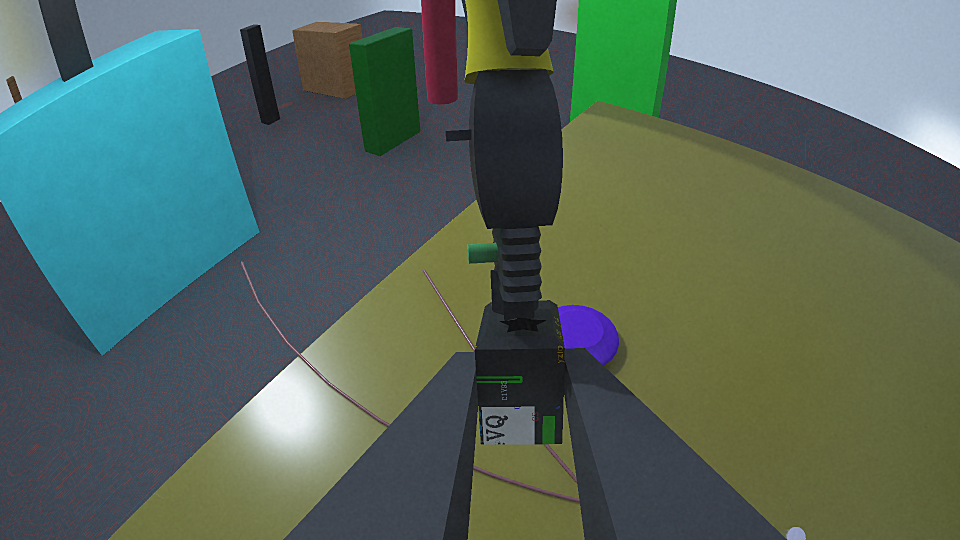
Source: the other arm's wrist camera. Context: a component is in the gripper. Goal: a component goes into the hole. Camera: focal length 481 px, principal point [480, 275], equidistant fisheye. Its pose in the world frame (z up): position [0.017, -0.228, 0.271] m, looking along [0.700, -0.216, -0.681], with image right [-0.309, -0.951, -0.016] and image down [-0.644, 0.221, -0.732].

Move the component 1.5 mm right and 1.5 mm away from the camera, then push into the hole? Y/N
No. Turn the component 9° clockwise, as seen from its tail end. Then make that move, and slide it straight in.
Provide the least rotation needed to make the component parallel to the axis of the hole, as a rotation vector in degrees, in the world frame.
[0, 0, 0]
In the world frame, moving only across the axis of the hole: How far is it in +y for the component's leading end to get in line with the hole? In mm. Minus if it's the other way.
-1.9
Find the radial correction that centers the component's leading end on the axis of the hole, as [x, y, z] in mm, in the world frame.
[0.7, -1.9, -0.6]
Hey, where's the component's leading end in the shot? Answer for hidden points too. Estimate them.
[516, 313]
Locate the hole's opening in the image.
[522, 323]
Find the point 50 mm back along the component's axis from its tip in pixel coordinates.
[508, 104]
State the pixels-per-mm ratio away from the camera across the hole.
1.5
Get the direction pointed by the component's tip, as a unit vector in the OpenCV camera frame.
[0.05, 0.96, 0.27]
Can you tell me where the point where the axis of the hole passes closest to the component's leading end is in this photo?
[522, 310]
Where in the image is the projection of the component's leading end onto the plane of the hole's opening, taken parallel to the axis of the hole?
[516, 326]
